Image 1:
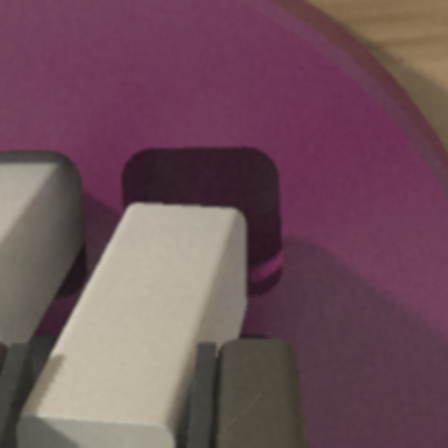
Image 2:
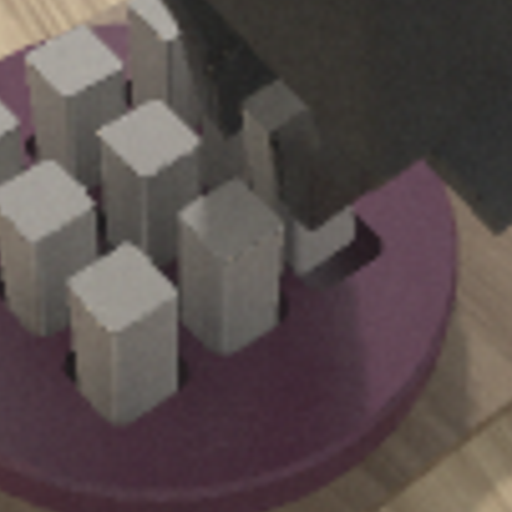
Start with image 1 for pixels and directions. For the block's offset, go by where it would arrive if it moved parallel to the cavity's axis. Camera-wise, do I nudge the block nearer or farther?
nearer

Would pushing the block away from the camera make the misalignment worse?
Yes

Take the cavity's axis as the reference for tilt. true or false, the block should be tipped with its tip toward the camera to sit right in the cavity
false

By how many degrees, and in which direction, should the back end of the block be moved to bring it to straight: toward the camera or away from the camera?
6.8°, toward the camera

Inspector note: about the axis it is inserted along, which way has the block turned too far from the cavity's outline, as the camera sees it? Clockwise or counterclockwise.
clockwise

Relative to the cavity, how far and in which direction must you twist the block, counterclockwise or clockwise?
Twist it 2.6° counterclockwise.

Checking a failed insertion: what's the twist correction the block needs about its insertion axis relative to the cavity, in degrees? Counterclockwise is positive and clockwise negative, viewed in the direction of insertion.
2.6°
